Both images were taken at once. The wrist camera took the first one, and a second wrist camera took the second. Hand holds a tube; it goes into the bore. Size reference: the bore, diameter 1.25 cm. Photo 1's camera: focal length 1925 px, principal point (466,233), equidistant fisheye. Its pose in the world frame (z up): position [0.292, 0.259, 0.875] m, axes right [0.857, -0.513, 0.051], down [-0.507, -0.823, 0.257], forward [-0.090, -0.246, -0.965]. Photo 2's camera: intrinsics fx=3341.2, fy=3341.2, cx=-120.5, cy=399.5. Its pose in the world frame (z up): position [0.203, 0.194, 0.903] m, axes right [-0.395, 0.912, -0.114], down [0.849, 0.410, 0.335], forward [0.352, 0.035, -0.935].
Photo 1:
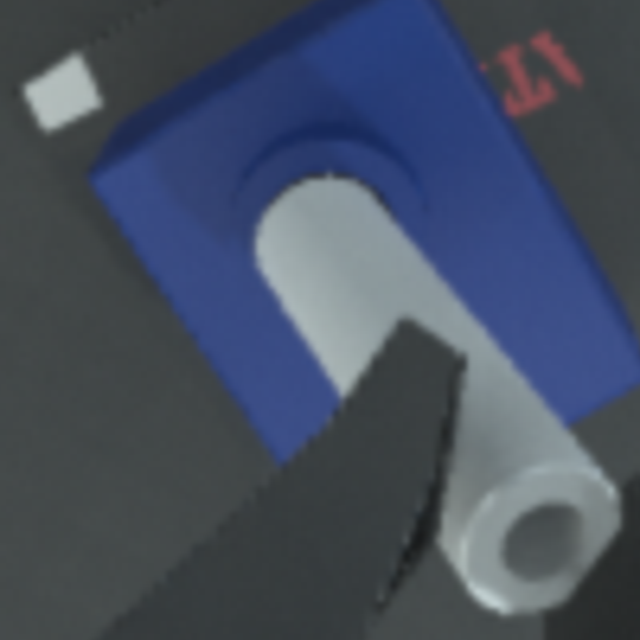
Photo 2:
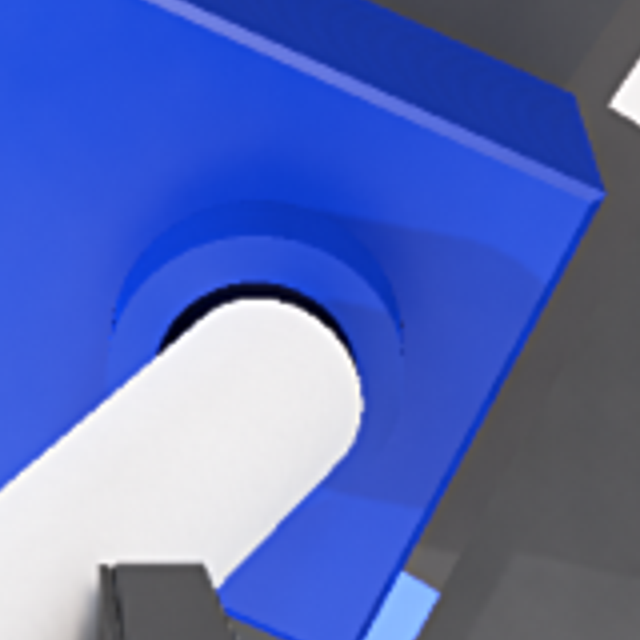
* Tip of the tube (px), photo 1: (321,239)
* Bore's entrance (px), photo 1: (328,238)
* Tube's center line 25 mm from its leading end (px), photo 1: (415,367)
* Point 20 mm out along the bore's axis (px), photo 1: (324,303)
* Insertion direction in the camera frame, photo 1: [-0.05, -0.26, 0.97]
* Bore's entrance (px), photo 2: (254,378)
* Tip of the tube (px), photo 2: (268,392)
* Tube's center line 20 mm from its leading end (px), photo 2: (139,513)
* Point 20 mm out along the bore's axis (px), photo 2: (251,495)
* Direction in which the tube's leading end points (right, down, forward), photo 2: [0.46, -0.34, 0.82]
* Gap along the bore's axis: 2 mm
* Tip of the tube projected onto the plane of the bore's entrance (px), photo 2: (268,380)
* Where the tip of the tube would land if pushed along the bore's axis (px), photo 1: (321,232)

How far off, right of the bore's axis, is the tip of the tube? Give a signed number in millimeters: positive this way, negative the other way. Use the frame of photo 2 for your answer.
1

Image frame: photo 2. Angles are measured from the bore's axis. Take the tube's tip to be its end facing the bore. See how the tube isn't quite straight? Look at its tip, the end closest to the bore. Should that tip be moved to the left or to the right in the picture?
Left

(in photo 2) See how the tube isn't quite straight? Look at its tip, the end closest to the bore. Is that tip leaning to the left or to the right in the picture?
Right

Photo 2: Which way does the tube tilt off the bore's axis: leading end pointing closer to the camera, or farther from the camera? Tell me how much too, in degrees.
2 degrees closer
